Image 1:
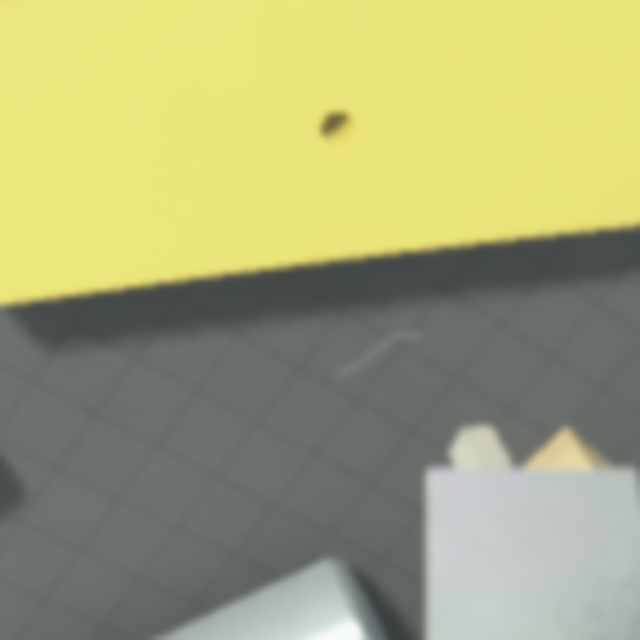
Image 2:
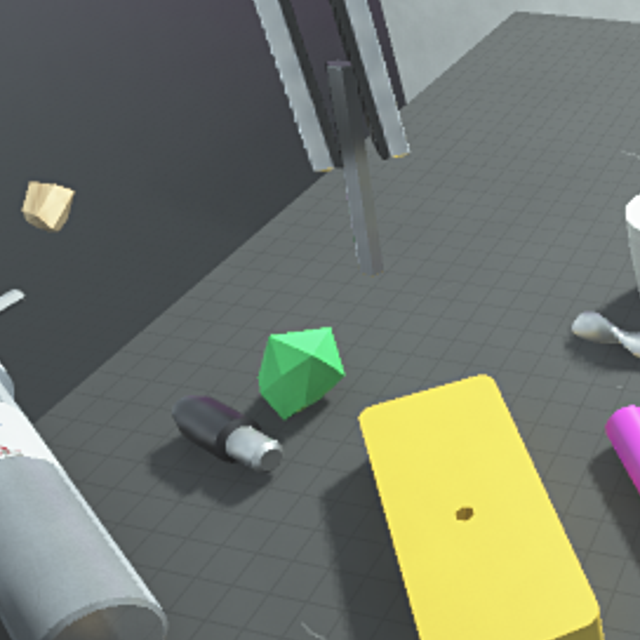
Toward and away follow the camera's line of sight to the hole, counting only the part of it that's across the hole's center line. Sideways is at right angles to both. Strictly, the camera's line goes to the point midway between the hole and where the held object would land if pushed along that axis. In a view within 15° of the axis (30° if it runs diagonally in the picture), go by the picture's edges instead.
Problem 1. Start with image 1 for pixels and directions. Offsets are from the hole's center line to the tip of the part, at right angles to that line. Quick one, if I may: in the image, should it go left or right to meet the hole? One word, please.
right
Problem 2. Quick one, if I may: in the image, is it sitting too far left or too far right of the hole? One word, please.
left
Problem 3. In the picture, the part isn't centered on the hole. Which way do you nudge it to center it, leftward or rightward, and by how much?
Rightward, 3 mm
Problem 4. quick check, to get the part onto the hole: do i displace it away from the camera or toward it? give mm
toward the camera, 2 mm
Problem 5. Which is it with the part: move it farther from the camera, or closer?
Move it closer to the camera, 2 mm.
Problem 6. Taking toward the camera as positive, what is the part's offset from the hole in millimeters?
-2 mm
